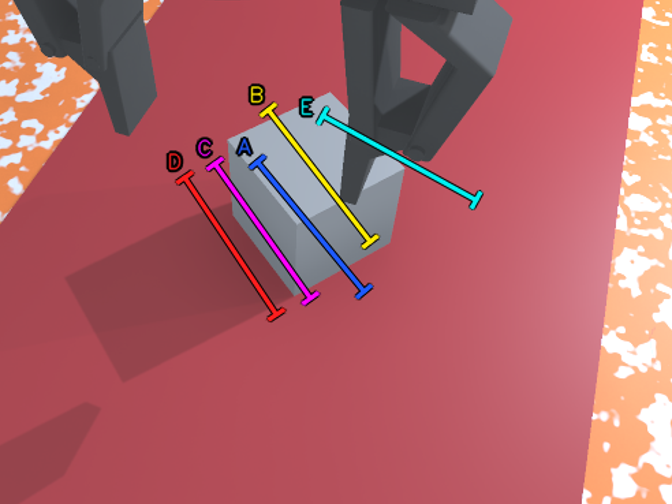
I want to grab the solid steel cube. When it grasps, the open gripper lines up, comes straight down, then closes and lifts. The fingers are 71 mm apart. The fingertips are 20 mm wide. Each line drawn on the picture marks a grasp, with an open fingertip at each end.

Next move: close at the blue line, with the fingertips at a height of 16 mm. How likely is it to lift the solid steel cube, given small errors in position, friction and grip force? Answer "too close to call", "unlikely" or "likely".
likely
